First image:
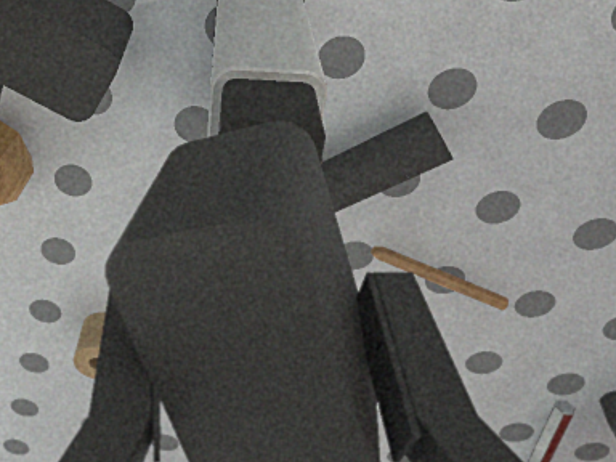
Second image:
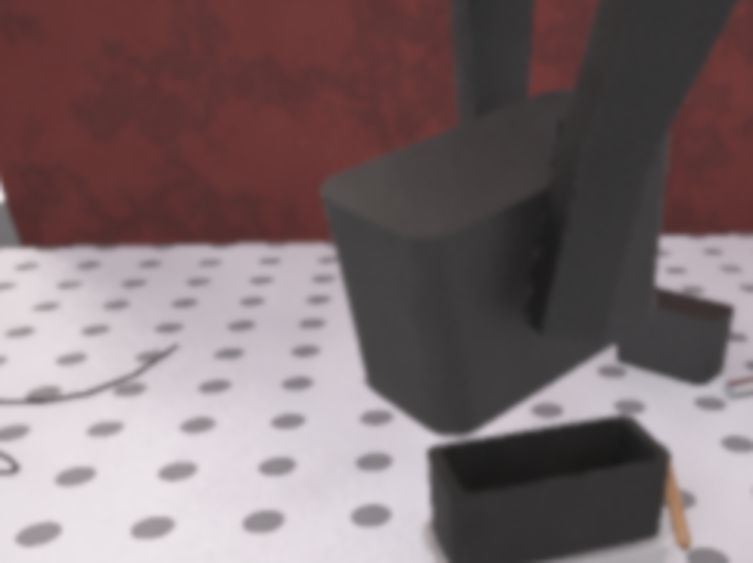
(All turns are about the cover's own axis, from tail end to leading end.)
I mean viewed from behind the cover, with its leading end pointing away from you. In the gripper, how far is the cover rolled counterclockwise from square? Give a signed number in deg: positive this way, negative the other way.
21.2
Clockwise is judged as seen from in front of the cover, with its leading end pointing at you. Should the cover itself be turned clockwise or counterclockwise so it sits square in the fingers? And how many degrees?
21.2 degrees counterclockwise
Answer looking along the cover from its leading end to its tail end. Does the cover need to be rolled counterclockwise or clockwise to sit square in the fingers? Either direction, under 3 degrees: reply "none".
Counterclockwise
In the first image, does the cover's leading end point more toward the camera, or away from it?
Away
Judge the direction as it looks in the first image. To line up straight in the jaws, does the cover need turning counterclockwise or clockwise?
Clockwise
